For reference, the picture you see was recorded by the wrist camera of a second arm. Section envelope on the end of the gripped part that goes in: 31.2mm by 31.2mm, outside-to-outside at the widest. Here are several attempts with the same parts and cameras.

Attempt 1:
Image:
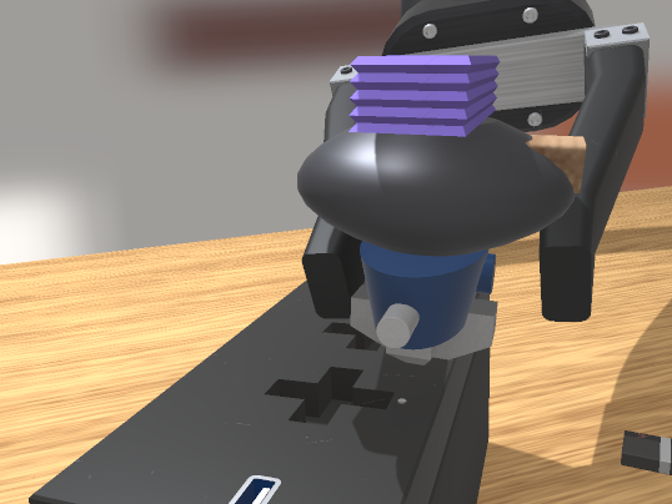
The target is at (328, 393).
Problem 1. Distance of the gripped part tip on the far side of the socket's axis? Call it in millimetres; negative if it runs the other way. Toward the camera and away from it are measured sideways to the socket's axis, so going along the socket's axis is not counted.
-7.1

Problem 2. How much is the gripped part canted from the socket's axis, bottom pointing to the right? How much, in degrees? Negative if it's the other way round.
-3

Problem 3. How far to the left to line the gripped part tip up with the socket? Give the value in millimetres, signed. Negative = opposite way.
22.2

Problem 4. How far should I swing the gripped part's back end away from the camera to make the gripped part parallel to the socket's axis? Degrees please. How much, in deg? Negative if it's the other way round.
3

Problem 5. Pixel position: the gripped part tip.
(420, 351)

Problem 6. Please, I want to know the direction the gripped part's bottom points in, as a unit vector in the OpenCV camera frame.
[0.00, 0.95, 0.30]

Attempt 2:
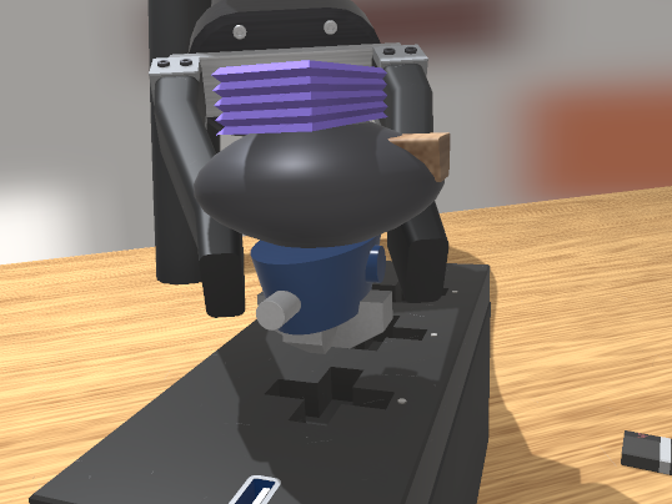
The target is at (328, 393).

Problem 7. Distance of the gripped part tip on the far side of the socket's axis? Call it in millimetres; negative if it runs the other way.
0.1

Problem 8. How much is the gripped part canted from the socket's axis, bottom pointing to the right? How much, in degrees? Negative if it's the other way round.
0

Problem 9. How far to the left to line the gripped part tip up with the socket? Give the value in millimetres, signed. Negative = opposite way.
0.0

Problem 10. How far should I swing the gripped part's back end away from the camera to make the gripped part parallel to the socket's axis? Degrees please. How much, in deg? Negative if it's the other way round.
0

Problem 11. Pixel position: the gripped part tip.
(326, 343)

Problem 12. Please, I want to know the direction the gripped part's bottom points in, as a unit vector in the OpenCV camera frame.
[0.06, 0.97, 0.23]

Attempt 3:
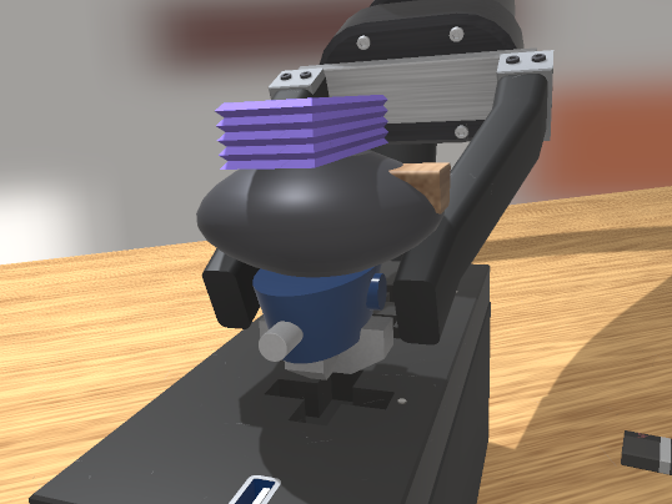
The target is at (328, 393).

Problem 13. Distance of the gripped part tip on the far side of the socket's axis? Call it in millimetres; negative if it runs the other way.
0.0

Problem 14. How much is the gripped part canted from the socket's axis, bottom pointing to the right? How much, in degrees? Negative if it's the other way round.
0

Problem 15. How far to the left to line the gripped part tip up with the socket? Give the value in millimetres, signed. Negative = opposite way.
0.0

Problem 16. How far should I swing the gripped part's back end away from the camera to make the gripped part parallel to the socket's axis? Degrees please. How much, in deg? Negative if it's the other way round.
0

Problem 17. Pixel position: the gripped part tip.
(327, 368)

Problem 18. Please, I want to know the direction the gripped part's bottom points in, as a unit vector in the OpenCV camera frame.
[0.06, 0.97, 0.23]

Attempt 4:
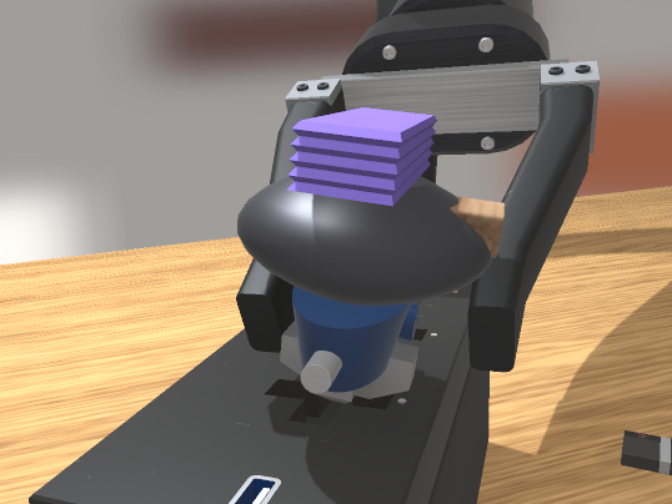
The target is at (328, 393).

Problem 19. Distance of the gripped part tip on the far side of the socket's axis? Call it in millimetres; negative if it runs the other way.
-3.8

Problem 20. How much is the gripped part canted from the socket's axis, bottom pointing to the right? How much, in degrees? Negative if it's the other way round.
-8

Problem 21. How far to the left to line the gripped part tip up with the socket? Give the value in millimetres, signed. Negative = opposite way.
3.9

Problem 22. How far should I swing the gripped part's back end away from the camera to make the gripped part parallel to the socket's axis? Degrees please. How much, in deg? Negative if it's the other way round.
3

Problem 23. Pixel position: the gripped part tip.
(344, 389)

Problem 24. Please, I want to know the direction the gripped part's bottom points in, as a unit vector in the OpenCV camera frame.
[-0.09, 0.95, 0.29]

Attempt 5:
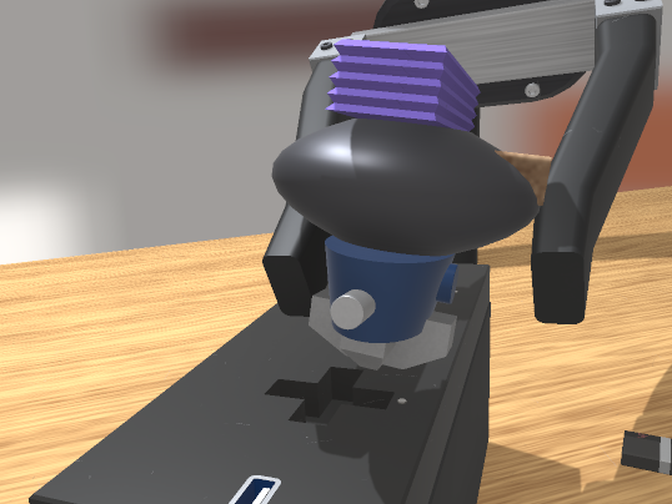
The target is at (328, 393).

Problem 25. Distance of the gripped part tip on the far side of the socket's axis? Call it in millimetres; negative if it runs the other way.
-10.8

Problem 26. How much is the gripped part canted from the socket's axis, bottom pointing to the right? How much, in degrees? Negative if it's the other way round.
-10

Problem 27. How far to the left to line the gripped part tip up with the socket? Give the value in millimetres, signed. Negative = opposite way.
11.5

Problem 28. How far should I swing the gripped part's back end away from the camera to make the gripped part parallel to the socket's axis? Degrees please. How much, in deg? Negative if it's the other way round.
-4

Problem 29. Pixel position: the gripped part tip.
(375, 360)

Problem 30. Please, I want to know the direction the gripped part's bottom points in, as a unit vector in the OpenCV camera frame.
[-0.12, 0.98, 0.18]

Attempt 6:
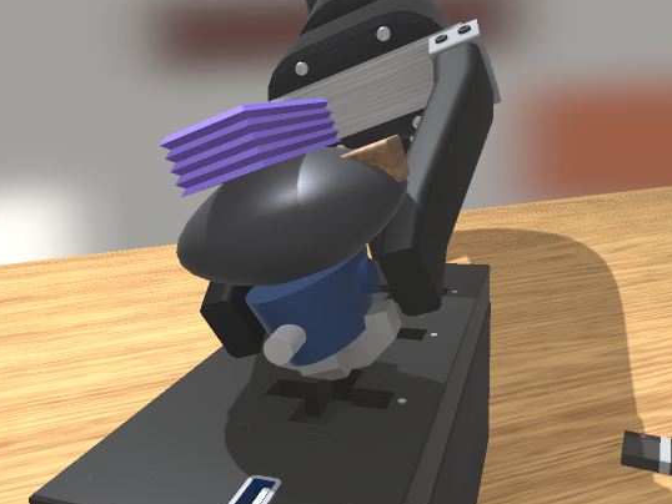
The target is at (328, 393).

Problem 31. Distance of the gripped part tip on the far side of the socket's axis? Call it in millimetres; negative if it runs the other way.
0.0

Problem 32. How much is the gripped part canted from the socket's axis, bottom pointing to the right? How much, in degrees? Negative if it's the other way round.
17

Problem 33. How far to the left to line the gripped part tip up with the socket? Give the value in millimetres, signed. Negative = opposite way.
4.7

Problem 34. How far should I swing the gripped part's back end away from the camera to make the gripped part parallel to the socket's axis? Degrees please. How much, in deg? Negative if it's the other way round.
-4

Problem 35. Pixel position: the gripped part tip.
(346, 367)

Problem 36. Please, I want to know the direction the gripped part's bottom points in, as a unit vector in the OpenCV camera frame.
[0.34, 0.93, 0.14]

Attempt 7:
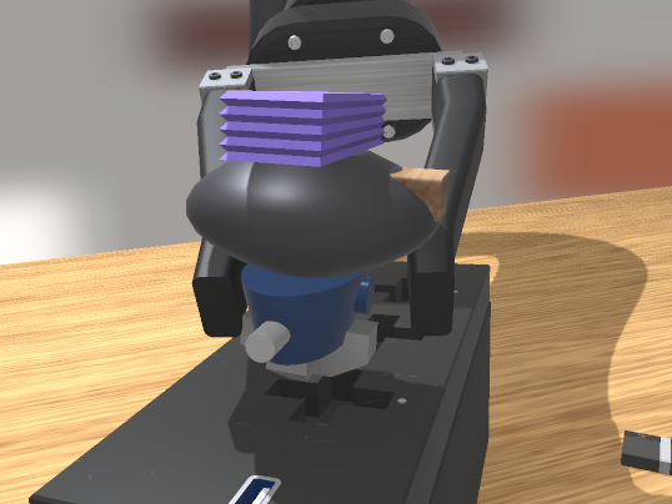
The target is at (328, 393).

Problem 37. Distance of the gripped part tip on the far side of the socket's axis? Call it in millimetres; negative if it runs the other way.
-3.2

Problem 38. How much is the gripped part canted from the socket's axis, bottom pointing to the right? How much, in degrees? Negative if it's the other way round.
-5

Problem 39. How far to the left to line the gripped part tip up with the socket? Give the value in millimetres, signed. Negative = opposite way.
-5.0

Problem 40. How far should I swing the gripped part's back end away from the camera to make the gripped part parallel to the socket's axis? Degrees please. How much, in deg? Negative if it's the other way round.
1

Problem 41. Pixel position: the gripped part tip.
(307, 369)

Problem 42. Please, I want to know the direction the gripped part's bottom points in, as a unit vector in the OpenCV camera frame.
[-0.03, 0.97, 0.26]

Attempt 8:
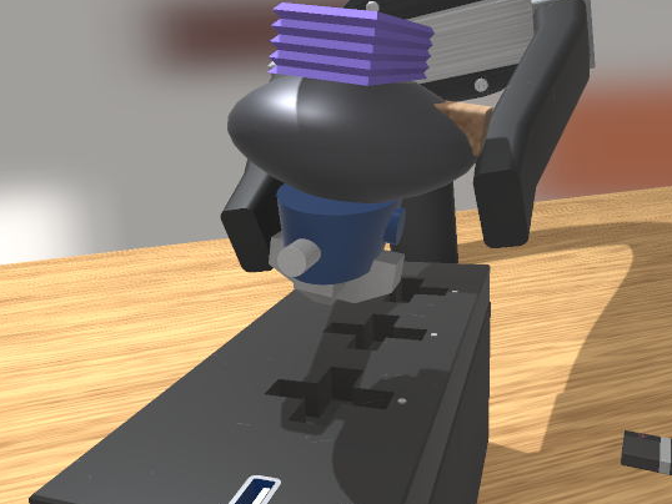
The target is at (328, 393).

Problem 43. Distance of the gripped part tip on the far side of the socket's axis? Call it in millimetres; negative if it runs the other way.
4.9

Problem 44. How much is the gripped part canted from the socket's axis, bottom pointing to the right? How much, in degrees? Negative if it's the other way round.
-9

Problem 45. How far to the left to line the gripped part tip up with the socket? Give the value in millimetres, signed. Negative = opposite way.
1.7

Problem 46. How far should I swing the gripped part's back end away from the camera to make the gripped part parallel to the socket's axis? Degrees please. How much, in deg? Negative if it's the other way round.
5

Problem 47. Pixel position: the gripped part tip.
(331, 294)

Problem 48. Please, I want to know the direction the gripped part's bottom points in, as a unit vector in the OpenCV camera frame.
[-0.10, 0.94, 0.33]
